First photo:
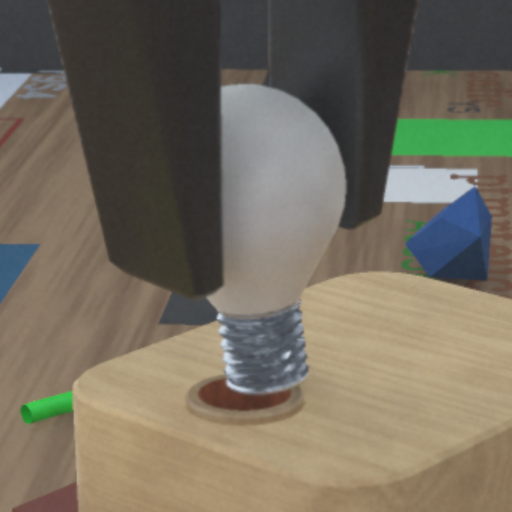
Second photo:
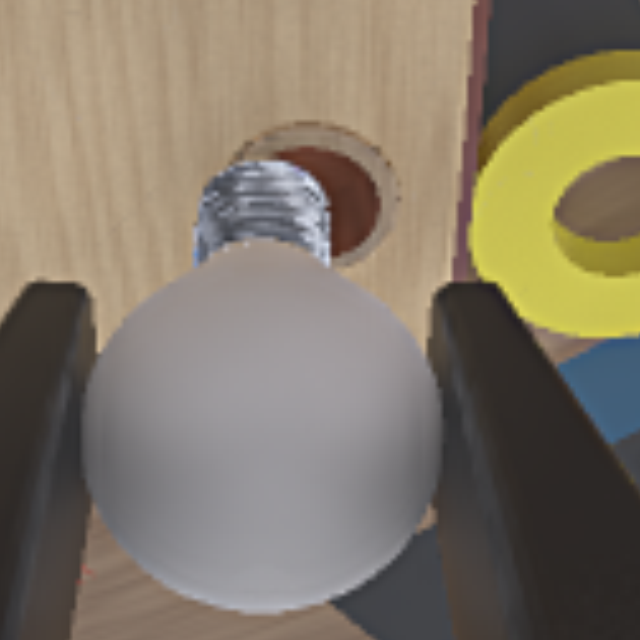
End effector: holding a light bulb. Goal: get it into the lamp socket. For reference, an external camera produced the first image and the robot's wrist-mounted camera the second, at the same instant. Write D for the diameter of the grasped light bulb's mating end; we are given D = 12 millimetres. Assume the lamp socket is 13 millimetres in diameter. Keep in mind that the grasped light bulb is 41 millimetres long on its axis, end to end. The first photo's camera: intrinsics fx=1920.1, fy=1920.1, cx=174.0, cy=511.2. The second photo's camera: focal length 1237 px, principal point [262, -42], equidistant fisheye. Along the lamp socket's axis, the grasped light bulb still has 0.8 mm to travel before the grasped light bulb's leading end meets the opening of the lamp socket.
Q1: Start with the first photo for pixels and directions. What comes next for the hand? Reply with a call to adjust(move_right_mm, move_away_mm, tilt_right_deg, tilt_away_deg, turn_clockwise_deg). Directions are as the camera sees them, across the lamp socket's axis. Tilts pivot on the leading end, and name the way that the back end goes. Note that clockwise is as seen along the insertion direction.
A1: adjust(-3.2, -3.0, 6, 0, 0)
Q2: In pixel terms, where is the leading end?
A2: [267, 380]
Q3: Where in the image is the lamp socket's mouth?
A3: [244, 393]
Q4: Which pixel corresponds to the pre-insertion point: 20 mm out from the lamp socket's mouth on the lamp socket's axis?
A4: [243, 254]
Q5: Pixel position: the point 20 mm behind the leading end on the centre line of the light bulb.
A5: [250, 243]
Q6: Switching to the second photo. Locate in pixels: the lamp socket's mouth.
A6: [310, 205]
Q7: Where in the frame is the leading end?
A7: [262, 205]
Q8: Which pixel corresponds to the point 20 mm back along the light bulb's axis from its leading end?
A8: [262, 362]
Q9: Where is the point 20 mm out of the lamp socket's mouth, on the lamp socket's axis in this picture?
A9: [297, 347]
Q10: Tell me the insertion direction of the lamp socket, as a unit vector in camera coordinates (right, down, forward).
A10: [0.08, -0.40, 0.91]
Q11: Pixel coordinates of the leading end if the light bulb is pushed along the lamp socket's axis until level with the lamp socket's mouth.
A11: [262, 200]
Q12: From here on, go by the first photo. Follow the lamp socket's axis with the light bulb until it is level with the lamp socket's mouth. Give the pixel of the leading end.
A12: [267, 385]
